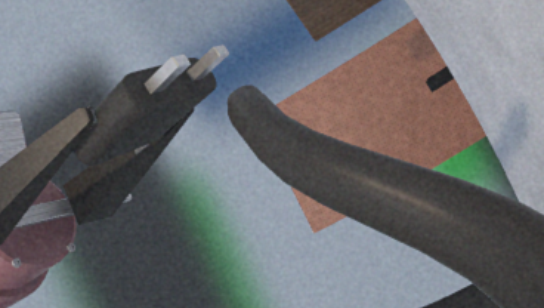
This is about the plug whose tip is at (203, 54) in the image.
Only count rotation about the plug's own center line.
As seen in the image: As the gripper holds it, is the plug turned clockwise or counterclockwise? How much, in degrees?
9° counterclockwise
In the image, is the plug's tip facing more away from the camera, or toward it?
toward
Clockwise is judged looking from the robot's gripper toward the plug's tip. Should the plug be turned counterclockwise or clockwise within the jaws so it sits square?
counterclockwise
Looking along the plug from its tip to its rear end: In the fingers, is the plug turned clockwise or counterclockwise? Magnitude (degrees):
9° counterclockwise
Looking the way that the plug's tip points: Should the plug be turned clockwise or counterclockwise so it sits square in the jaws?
counterclockwise
